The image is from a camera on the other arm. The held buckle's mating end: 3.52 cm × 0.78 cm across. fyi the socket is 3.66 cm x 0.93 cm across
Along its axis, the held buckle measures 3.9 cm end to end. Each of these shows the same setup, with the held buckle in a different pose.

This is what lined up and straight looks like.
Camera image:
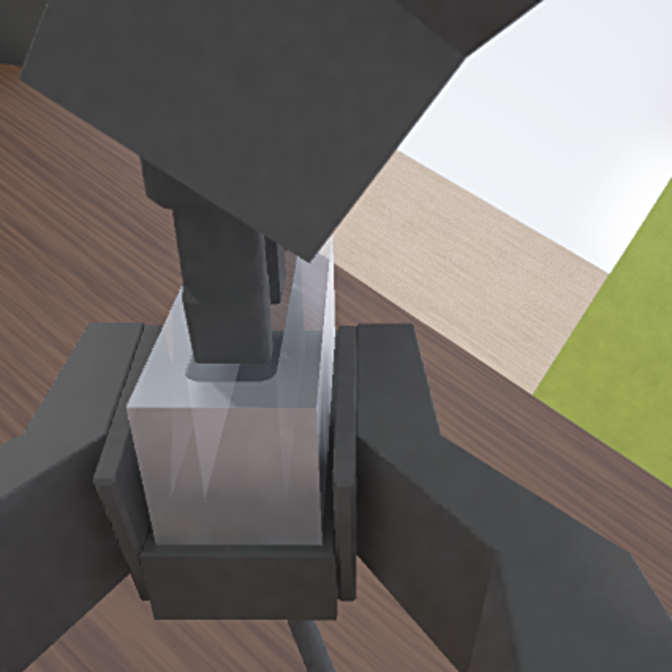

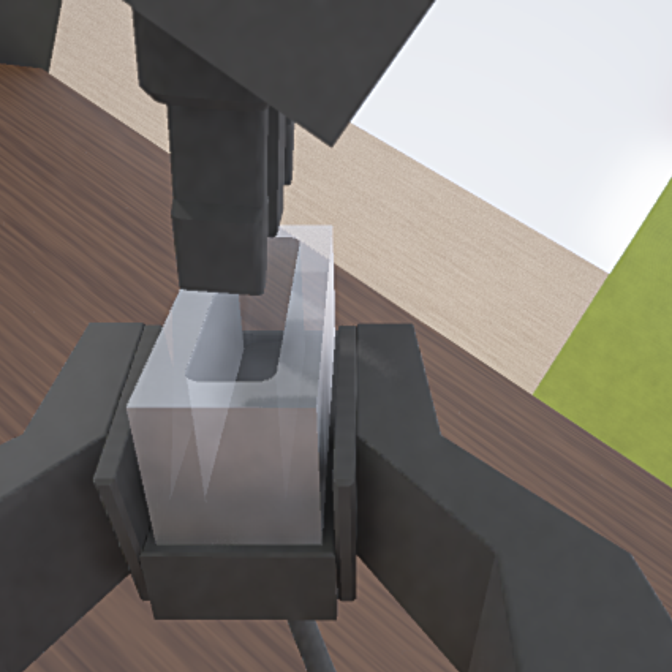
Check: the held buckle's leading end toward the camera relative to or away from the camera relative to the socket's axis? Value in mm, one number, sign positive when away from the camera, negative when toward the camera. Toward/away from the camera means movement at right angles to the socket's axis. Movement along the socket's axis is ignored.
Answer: -2.3
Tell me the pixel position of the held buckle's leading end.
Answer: (244, 223)
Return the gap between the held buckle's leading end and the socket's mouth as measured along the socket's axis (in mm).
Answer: 10.1 mm

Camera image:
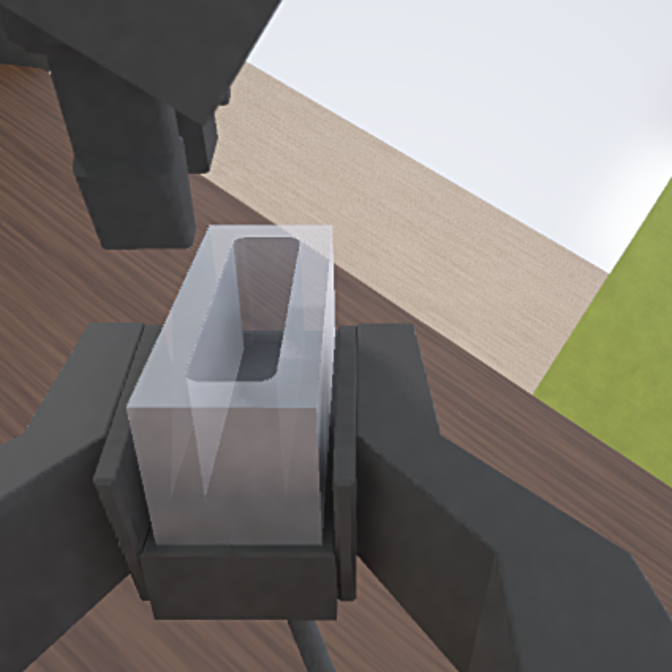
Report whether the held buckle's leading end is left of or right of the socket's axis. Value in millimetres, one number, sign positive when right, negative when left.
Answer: -6.4
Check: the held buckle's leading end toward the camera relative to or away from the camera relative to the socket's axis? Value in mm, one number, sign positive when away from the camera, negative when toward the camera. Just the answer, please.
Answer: -3.7
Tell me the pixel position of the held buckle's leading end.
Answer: (175, 159)
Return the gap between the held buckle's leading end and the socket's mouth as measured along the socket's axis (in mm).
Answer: 18.0 mm

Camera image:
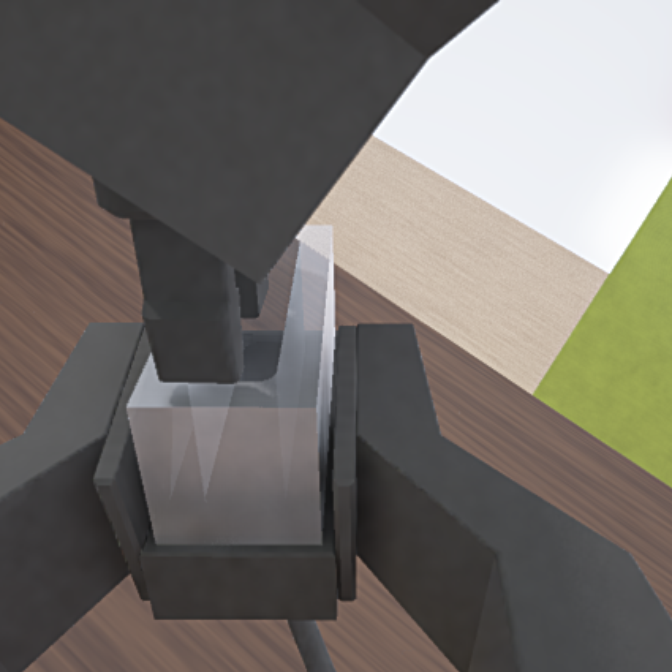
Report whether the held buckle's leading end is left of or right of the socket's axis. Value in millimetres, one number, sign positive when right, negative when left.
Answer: -2.6
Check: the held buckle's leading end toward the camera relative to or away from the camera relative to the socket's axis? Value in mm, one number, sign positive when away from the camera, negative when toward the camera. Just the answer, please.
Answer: -5.0
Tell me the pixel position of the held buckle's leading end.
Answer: (230, 304)
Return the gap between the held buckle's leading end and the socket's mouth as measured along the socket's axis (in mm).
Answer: 1.8 mm

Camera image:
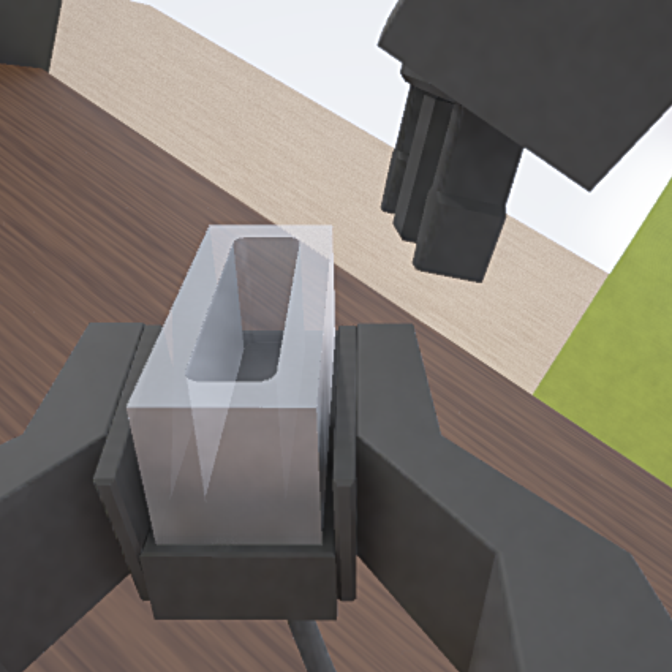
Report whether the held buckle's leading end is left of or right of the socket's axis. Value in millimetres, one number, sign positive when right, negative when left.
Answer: 21.6
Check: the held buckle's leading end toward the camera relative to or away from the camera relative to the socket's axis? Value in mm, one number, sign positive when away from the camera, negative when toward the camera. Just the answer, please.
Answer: 9.2
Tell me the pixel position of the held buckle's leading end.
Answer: (424, 239)
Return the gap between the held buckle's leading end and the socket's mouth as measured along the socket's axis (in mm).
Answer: 3.2 mm

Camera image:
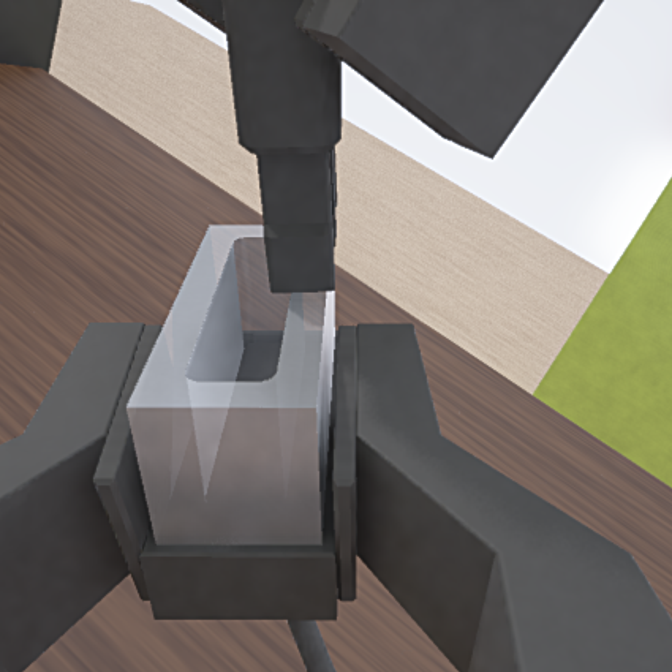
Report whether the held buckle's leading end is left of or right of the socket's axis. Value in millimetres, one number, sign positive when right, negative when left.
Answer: 7.7
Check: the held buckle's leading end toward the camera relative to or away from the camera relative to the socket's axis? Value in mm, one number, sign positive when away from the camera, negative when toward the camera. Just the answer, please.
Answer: 15.0
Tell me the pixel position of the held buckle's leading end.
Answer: (308, 240)
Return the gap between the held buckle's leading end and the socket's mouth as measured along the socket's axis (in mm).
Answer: 0.6 mm

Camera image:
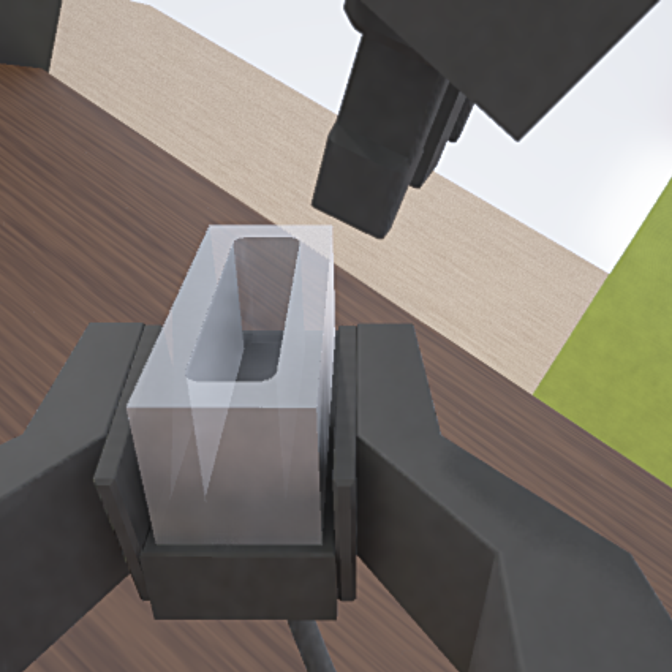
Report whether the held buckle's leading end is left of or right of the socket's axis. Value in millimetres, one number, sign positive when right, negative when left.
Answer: 17.1
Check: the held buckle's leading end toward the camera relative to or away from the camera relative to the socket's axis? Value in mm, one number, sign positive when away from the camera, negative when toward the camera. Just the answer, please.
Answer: 1.5
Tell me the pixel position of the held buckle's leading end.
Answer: (395, 165)
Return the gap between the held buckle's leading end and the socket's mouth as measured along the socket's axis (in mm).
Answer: 15.1 mm

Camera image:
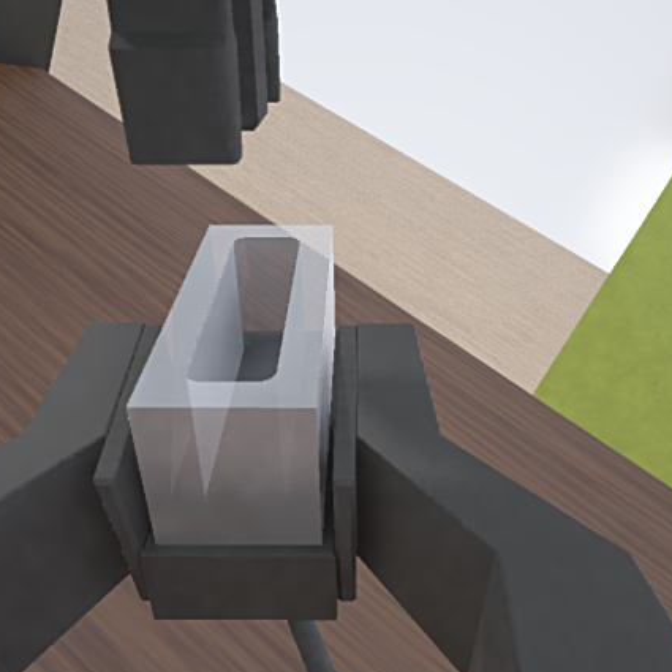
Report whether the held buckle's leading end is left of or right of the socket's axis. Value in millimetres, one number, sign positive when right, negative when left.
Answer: -1.4
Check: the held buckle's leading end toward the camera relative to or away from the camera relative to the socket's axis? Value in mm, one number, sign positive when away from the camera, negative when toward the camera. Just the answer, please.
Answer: -10.4
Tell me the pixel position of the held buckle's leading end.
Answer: (220, 124)
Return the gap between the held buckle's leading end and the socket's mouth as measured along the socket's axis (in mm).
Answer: 22.9 mm
